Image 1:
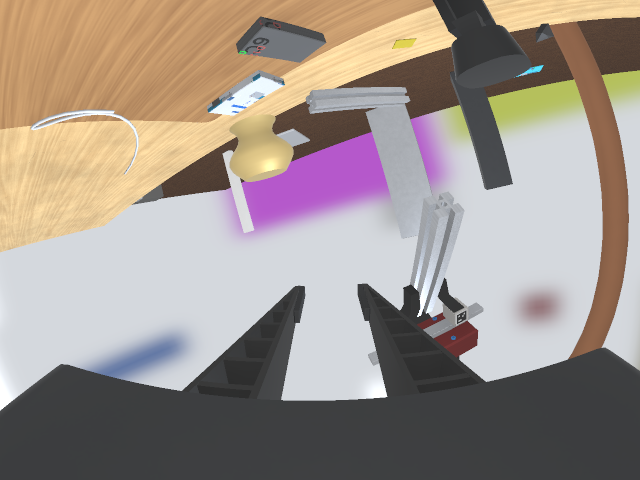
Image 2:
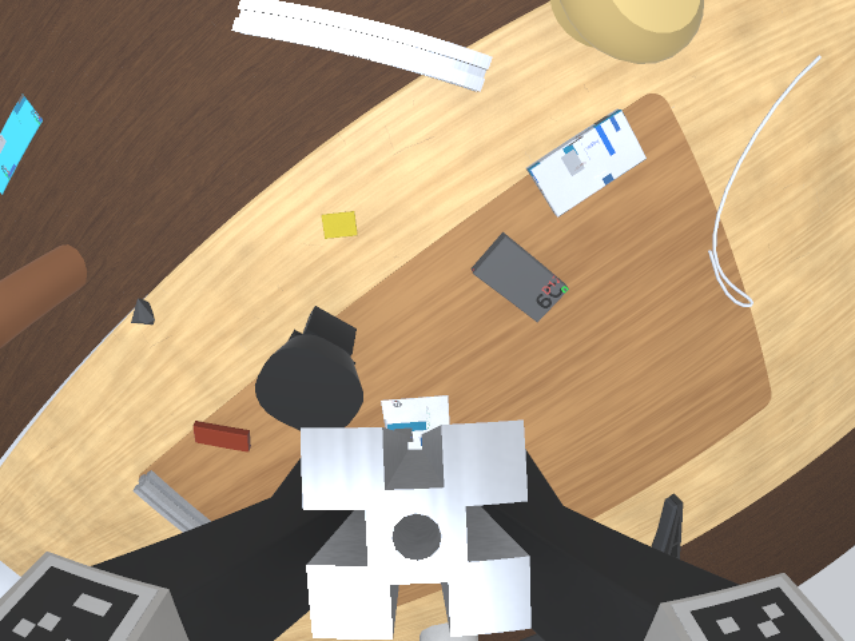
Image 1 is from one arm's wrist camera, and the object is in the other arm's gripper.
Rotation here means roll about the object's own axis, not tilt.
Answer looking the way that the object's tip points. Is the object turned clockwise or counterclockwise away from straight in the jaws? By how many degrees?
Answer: Counterclockwise, 4.1°
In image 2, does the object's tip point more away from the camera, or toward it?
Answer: Away
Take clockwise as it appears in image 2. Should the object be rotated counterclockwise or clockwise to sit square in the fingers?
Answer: Clockwise
